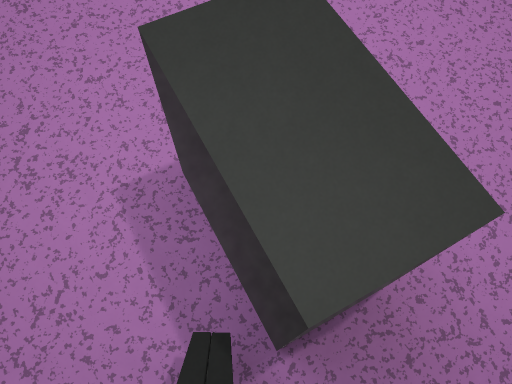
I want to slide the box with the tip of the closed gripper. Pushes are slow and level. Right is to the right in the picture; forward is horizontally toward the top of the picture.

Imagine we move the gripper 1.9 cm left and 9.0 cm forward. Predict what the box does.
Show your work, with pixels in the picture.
The push goes from [211, 344] to [172, 93].
In the picture, it goes mostly up.
The center of mass is at [286, 185]. Projected to the push's height, it's at [283, 201].
The push's line passes left of the center of mass.
Pushing up, left of the center of mass, turns it clockwise.
Answer: It slides, and turns clockwise by about 10° (seen from above).
